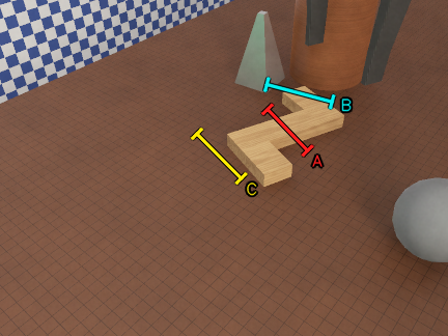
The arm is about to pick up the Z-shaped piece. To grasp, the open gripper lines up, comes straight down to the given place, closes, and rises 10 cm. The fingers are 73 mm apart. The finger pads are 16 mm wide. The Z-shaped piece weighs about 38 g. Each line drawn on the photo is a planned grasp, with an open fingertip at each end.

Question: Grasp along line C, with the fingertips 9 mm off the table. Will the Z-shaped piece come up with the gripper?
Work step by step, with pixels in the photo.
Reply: Open fingertips: [196, 133] and [241, 178]
Way in: clear.
Between the pads: nothing. They close 8 mm to the side of it.
Answer: No
